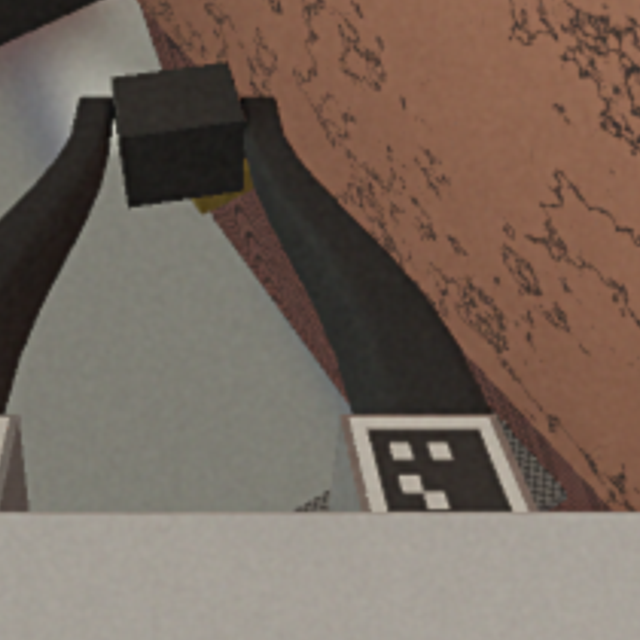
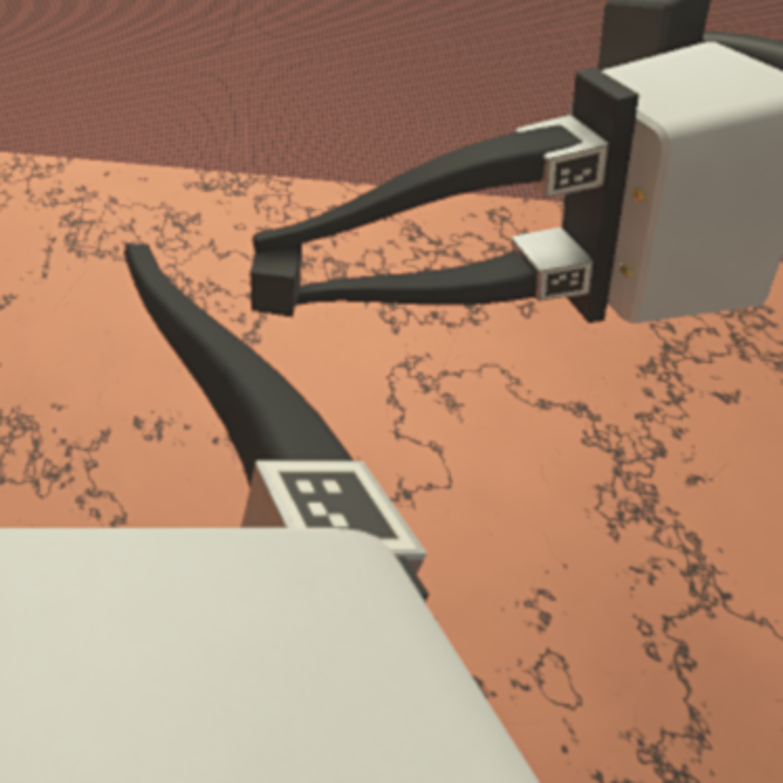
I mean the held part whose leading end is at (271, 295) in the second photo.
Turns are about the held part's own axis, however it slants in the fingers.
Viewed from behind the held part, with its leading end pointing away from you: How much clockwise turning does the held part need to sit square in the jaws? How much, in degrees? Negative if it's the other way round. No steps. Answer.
10
